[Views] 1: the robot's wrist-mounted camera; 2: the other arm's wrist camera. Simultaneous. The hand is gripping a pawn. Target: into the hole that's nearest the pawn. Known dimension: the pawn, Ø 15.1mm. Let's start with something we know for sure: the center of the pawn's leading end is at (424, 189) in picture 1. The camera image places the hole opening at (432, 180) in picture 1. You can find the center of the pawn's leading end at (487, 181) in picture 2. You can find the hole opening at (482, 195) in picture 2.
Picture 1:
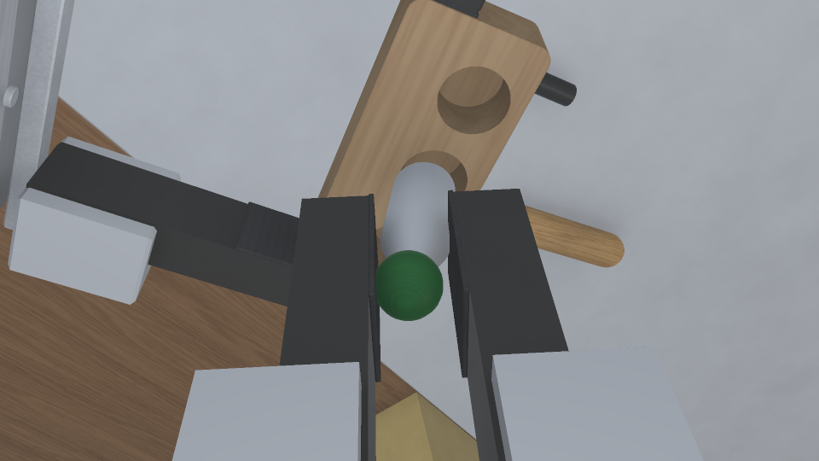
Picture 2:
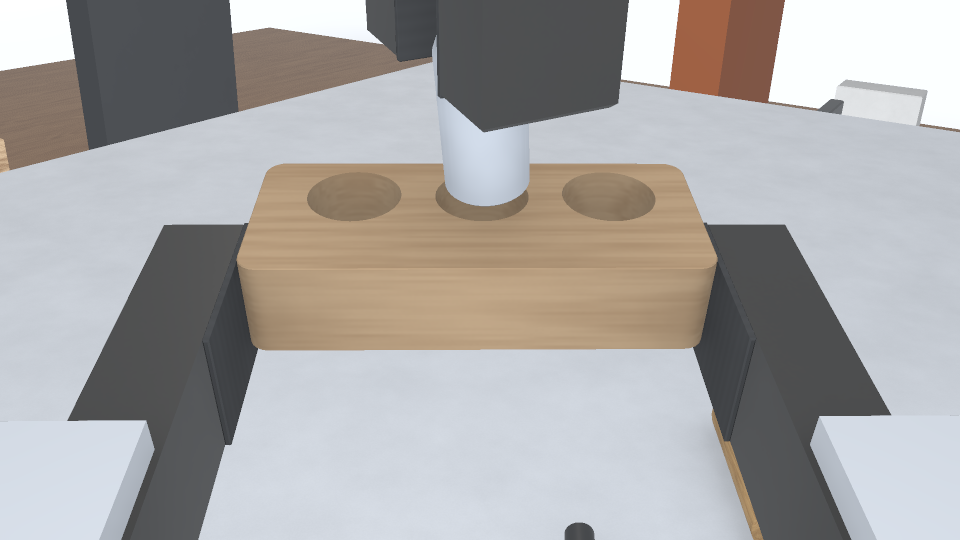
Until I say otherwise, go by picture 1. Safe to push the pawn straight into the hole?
Not yet. Swing the pawn's back end 4.9° right and 6.8° away from the camera, pivoting on its leading end. Shift the pawn 2.2 mm right. Then guide it straight in.
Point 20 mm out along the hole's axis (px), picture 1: (435, 226)
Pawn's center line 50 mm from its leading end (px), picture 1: (405, 304)
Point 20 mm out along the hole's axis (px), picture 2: (483, 94)
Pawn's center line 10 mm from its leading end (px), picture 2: (484, 134)
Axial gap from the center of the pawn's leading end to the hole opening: 4.3 mm
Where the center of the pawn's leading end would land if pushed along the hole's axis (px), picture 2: (486, 201)
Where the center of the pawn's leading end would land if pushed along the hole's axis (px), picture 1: (423, 180)
